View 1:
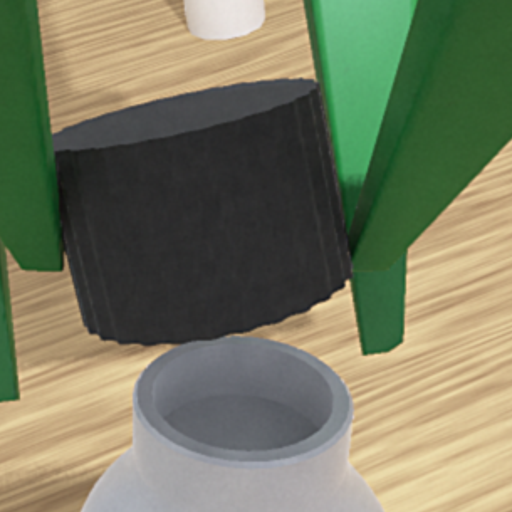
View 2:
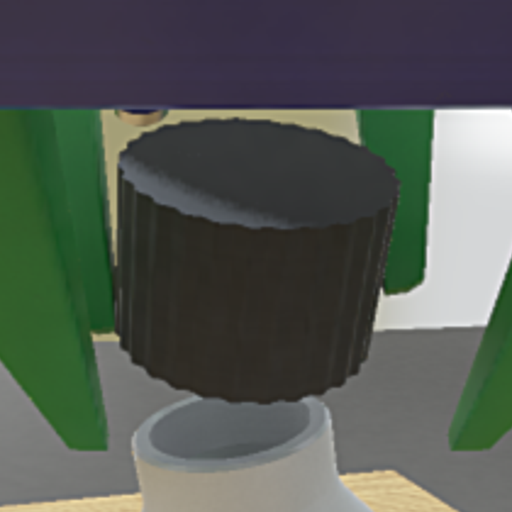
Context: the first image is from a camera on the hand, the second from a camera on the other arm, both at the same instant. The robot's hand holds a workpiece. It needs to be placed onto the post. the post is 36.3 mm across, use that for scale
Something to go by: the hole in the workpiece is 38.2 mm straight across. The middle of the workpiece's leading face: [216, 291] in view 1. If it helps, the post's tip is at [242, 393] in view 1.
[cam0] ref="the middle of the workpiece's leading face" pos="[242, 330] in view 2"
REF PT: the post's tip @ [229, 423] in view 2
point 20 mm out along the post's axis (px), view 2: [213, 318]
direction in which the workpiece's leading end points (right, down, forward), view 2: [-0.08, 0.81, 0.59]
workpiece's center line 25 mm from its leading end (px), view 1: [183, 139]
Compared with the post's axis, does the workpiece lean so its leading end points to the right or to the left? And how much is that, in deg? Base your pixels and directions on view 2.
left, 12°
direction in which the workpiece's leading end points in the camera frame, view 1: [0.22, 0.95, 0.23]
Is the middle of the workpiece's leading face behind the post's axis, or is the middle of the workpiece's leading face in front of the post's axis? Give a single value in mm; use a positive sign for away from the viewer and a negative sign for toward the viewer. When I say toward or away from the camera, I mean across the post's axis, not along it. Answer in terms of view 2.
-3
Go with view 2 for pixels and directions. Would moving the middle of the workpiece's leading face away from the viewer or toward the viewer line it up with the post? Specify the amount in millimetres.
away, 3 mm
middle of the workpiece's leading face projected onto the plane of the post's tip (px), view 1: [212, 384]
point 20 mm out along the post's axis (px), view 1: [248, 288]
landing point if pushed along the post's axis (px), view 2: [256, 425]
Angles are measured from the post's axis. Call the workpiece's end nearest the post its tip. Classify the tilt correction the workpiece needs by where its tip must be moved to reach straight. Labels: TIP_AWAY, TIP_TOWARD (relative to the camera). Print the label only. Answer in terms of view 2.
TIP_TOWARD
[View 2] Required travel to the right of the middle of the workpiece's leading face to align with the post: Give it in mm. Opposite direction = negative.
-5
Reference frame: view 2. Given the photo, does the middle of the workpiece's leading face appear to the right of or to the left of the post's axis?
right
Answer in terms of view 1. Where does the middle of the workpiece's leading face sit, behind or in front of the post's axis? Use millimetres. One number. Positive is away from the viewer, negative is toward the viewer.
2
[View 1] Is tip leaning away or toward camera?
toward
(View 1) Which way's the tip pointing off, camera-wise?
Toward the camera.
